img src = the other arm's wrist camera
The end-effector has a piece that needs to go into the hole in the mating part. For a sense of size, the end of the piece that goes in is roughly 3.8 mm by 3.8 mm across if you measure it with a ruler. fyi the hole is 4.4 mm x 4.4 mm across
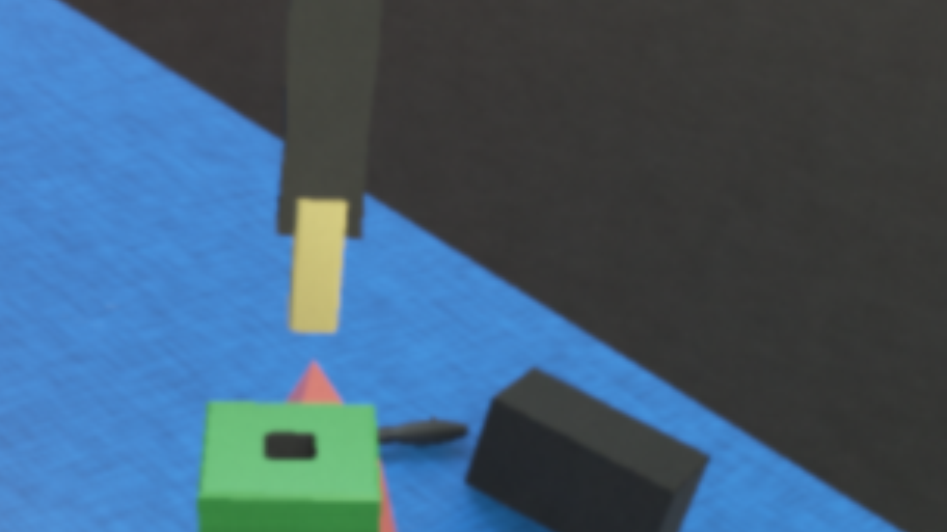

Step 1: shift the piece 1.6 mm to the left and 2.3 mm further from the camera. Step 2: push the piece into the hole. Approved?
Not yet. Swing the piece's rear end 2° to the left and 3° nearer to the camera, pivoting on its tip. Then make that move, and guide it straight in.

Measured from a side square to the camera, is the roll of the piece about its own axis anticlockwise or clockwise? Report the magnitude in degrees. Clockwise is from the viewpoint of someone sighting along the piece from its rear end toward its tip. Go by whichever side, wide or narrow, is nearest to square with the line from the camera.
Hard to tell from this view: somewhere between 2° clockwise and 28° anticlockwise. A closer look or another angle would help.

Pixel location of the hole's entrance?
[290, 445]

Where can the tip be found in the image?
[311, 322]

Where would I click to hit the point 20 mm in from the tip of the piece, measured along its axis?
[329, 78]

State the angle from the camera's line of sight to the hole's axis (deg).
57°

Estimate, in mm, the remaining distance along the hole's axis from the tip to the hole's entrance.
13.1 mm

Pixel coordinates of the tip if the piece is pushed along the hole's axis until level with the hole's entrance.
[308, 461]

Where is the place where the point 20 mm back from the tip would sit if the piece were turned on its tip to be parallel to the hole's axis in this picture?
[318, 82]
